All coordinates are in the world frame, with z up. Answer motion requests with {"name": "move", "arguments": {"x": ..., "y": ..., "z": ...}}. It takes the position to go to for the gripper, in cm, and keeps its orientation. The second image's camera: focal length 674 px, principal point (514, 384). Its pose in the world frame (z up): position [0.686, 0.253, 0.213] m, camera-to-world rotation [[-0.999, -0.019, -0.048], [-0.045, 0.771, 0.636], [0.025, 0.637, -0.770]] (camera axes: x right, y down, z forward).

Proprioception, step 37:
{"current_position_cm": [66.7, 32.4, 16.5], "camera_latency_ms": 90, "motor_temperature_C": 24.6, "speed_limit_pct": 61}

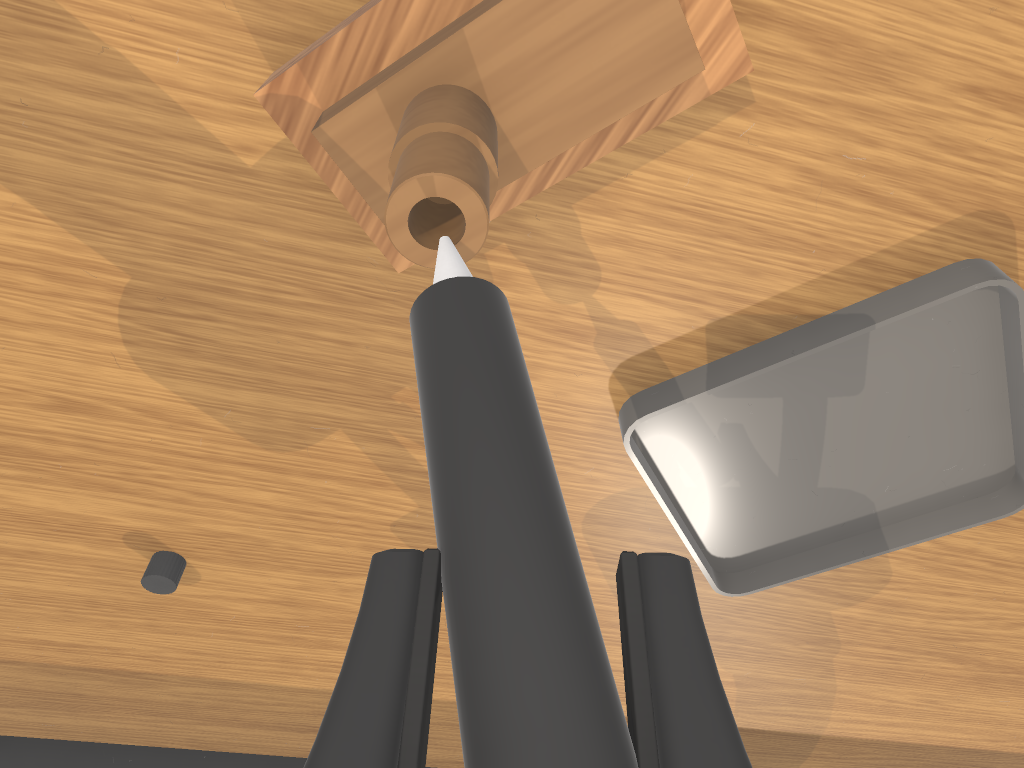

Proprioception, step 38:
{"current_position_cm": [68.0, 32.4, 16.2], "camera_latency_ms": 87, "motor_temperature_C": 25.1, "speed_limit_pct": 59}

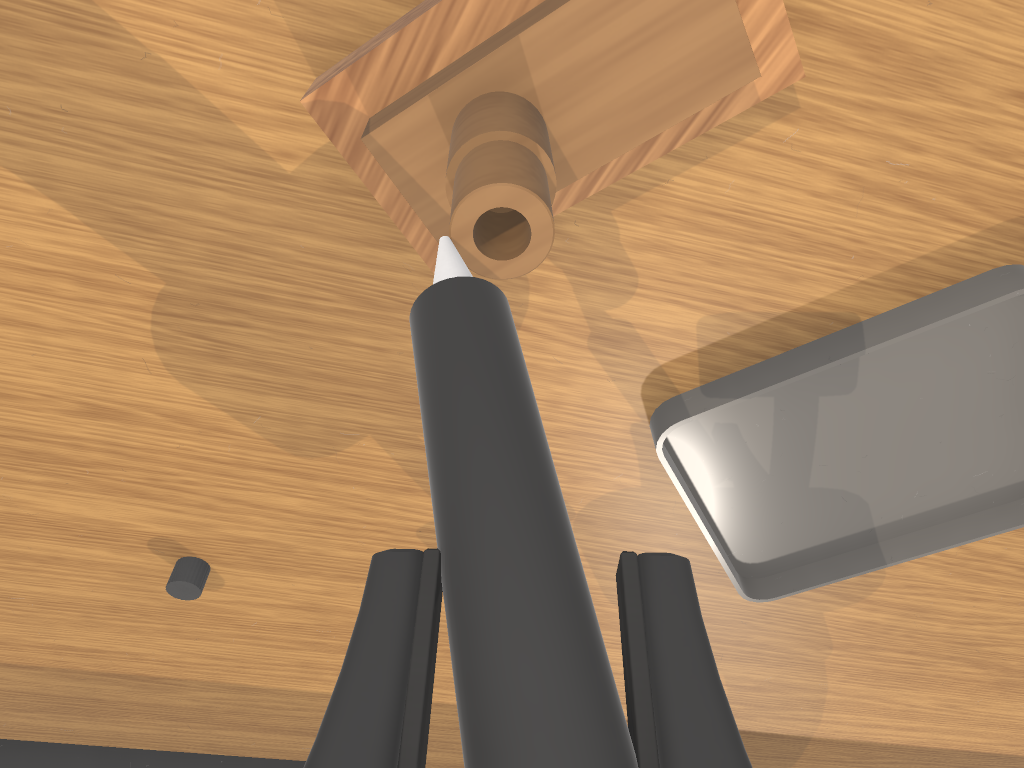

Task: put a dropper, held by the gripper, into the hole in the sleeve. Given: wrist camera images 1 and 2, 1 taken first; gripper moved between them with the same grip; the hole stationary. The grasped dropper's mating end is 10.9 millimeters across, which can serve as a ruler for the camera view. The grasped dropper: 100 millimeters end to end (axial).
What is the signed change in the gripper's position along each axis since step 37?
[1.3, 0.0, -0.3]
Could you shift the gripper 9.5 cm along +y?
{"name": "move", "arguments": {"x": 68.0, "y": 41.9, "z": 16.2}}
